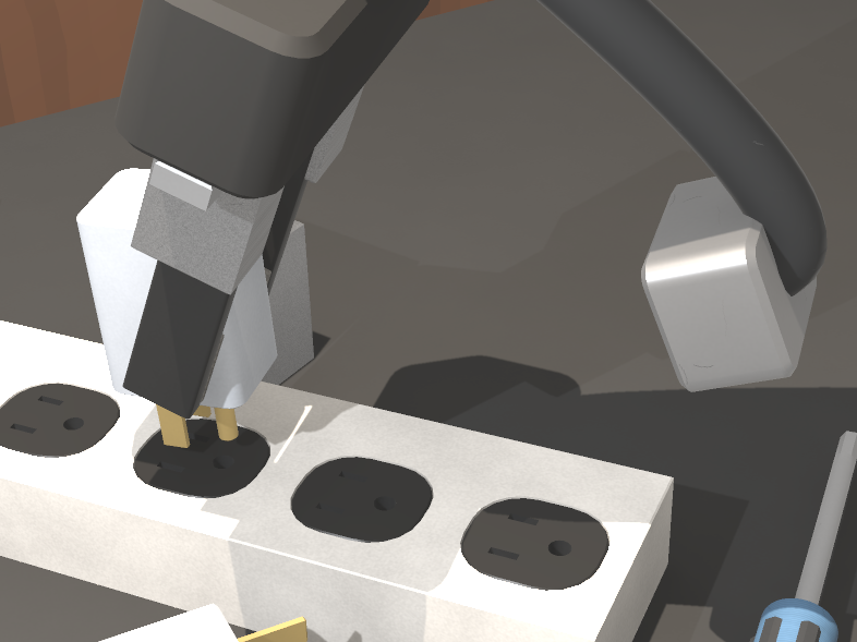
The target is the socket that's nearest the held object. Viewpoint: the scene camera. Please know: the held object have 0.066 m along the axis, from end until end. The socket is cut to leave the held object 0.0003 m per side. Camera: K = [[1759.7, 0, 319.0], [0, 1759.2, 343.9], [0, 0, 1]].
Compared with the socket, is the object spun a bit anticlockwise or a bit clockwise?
anticlockwise

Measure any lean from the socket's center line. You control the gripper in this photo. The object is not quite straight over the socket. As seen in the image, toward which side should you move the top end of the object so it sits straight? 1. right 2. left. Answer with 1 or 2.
1

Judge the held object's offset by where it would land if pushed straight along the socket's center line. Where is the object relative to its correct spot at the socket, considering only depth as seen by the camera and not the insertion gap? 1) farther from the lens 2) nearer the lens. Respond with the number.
1

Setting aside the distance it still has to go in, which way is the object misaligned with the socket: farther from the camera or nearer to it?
Farther

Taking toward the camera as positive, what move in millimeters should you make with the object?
2.9 mm

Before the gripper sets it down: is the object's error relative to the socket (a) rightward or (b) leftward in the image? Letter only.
a
